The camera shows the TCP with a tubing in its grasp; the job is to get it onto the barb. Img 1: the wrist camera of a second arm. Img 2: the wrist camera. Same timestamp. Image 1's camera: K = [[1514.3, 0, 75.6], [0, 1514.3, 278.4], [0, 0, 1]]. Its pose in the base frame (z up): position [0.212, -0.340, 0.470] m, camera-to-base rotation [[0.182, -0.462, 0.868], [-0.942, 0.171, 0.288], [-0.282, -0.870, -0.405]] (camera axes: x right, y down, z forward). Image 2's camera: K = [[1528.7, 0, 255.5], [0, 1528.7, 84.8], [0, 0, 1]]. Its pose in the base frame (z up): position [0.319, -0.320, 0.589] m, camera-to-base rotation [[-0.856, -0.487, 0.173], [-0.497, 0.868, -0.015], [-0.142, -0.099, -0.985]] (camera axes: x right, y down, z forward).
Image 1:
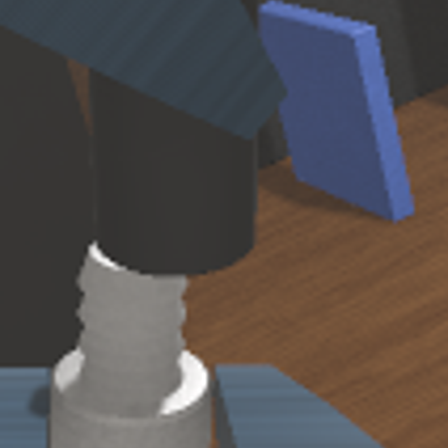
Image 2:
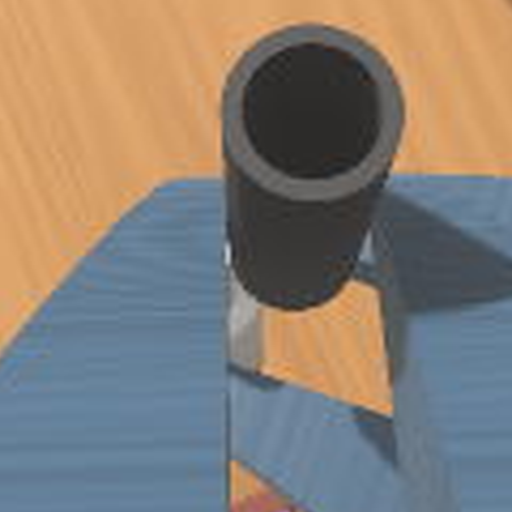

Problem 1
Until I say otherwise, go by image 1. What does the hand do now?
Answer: Tilt the tubing's rear end 2 degrees right, pivoting on its leading end. Move the tubing 4.0 mm left and 11.1 mm farther from the camera. Then guide it straight on.

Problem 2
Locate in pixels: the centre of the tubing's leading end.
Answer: (175, 239)

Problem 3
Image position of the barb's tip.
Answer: (133, 250)

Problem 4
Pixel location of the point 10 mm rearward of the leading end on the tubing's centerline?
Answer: (174, 140)

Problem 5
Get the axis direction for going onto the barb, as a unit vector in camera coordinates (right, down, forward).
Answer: [0.00, 0.88, 0.47]

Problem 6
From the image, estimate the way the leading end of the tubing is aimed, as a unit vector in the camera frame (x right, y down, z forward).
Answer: [0.04, 0.87, 0.48]

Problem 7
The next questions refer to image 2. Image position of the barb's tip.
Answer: (192, 254)

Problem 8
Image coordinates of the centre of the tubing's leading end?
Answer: (292, 247)

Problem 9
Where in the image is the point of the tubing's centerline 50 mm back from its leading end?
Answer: (310, 126)

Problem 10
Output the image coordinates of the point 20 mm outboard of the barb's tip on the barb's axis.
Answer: (185, 209)

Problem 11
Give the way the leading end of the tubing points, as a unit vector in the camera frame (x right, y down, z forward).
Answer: [-0.01, 0.30, 0.95]

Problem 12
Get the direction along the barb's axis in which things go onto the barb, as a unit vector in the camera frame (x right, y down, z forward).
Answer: [0.00, 0.34, 0.94]

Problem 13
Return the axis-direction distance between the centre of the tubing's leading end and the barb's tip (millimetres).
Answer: 6.8 mm

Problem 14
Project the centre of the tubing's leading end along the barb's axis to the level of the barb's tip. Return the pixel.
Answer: (291, 260)

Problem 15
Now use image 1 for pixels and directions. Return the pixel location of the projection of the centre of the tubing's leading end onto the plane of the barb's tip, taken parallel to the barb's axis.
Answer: (173, 304)
